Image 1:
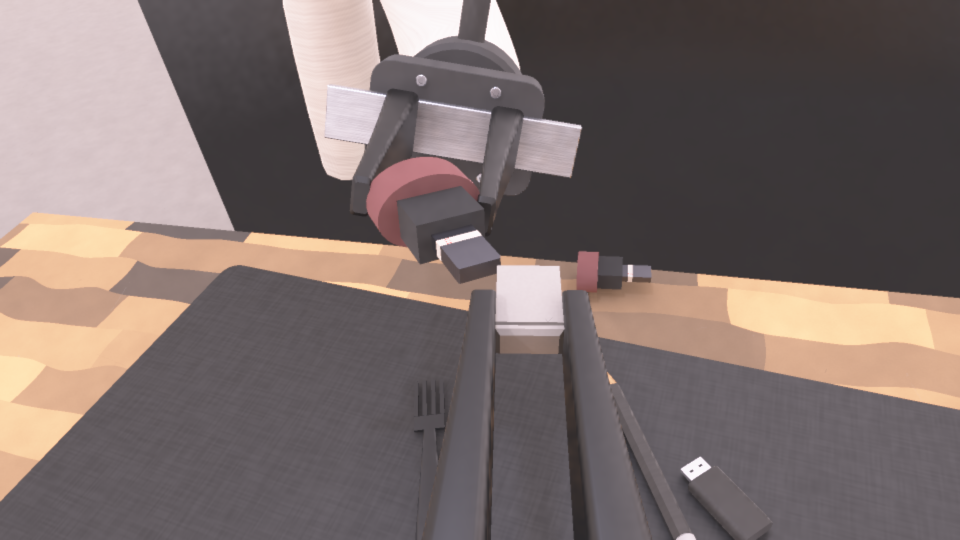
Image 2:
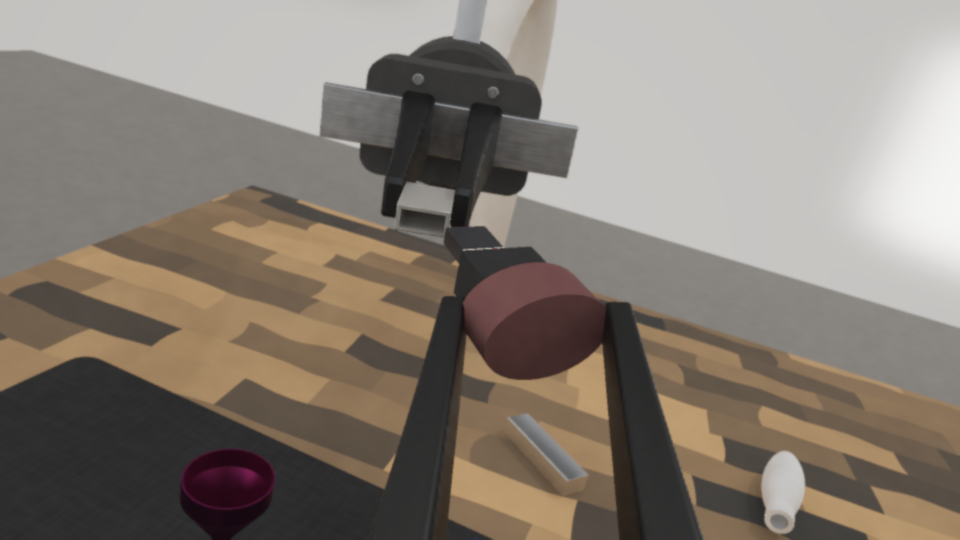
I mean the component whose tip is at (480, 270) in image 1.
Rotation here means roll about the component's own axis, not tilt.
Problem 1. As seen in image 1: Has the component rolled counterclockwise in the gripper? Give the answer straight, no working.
Yes
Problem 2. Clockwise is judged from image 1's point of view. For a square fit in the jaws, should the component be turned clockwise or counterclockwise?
Clockwise
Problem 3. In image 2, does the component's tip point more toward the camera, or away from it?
Away
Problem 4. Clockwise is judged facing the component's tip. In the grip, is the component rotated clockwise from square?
No
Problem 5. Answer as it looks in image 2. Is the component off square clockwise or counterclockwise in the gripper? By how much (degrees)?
Clockwise, 12 degrees
